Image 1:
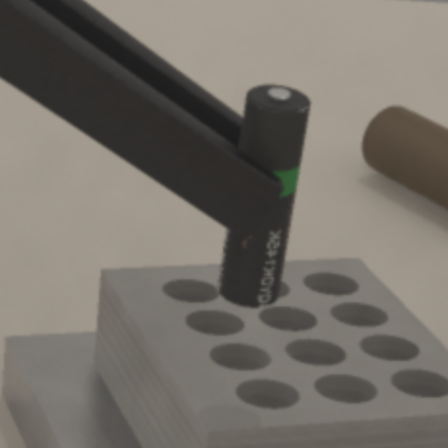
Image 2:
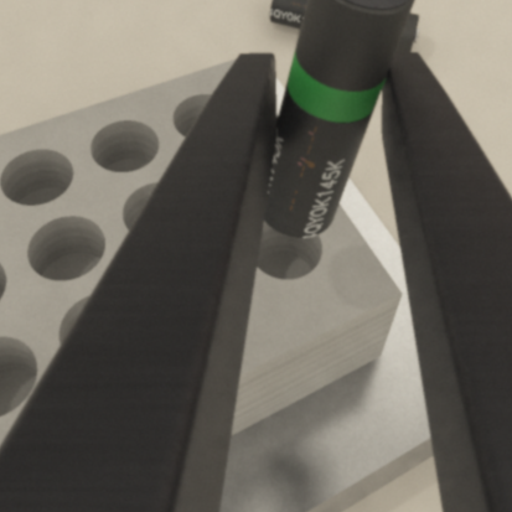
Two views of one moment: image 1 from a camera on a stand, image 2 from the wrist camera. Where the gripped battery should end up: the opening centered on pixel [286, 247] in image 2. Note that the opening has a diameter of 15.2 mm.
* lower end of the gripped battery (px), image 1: [247, 292]
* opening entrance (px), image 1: [267, 393]
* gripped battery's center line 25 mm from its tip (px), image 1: [263, 197]
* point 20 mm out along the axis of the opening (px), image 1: [276, 315]
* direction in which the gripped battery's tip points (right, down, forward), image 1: [-0.12, 0.89, 0.44]
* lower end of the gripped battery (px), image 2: [295, 206]
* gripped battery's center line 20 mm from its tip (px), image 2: [319, 129]
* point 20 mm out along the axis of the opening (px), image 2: [293, 189]
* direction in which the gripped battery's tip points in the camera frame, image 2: [-0.21, 0.72, 0.66]
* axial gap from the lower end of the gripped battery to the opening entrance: 25 mm
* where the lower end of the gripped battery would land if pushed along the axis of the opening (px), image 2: [286, 277]
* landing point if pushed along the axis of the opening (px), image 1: [238, 388]
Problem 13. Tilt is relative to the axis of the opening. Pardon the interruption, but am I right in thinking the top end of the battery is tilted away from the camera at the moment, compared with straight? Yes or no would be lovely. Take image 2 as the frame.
Yes
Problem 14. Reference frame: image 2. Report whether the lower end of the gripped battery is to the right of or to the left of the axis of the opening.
right
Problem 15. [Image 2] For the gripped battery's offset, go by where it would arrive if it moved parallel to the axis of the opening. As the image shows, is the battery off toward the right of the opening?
Yes
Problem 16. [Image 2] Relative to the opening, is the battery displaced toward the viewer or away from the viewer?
Toward the viewer
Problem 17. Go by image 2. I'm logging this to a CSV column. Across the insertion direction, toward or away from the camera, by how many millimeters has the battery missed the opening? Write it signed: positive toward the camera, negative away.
7
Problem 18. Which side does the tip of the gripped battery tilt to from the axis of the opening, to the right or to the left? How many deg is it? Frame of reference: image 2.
6° left
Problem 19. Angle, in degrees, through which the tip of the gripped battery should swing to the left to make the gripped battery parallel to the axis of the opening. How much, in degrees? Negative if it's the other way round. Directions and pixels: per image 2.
-6
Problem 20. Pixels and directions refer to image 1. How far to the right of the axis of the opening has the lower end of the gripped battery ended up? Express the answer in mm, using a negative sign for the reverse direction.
-7
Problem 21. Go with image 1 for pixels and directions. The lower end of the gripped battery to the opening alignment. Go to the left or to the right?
right
